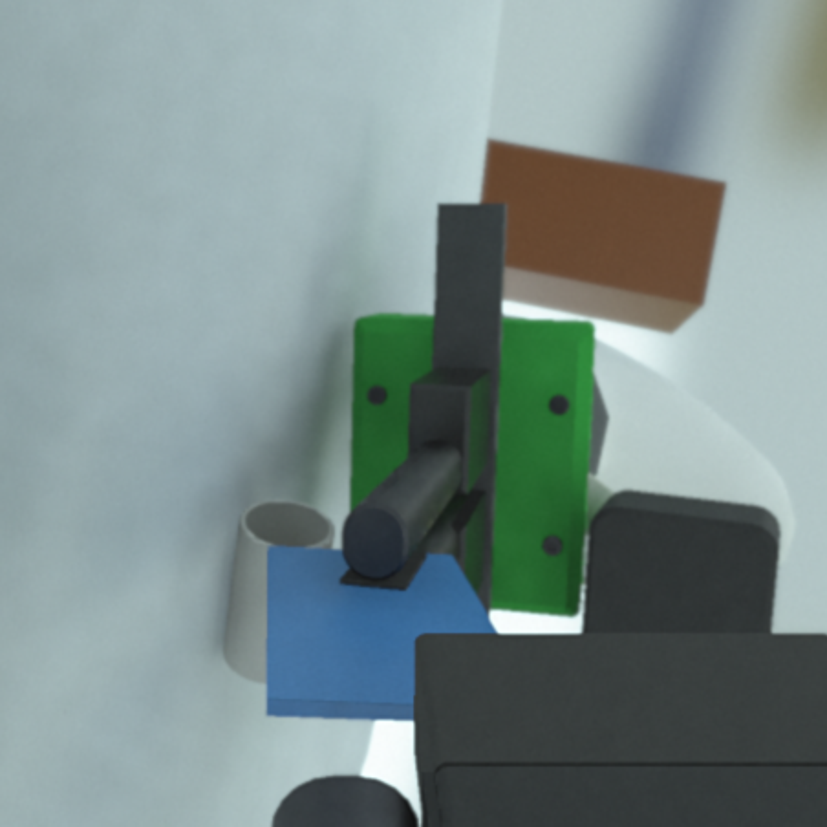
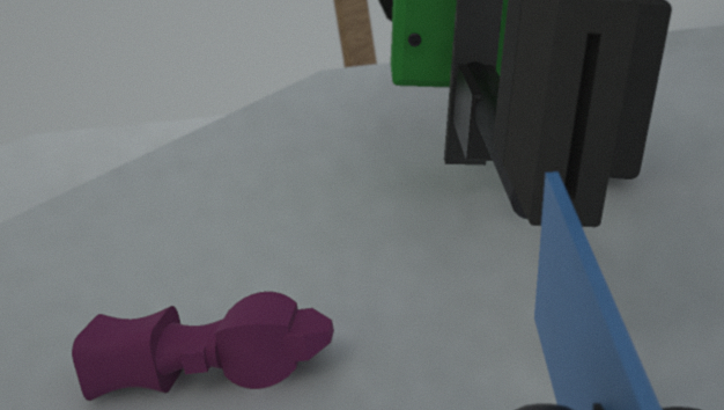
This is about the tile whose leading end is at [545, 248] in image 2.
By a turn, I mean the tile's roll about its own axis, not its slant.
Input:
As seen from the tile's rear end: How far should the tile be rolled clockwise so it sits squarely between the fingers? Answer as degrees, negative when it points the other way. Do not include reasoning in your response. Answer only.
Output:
3
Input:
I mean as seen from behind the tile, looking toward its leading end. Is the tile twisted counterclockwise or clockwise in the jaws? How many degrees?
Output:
Counterclockwise, 3°
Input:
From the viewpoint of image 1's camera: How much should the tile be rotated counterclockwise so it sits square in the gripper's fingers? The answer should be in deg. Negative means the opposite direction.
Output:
3
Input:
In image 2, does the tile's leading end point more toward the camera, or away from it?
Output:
Away
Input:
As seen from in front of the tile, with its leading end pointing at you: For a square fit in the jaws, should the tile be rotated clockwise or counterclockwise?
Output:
Counterclockwise
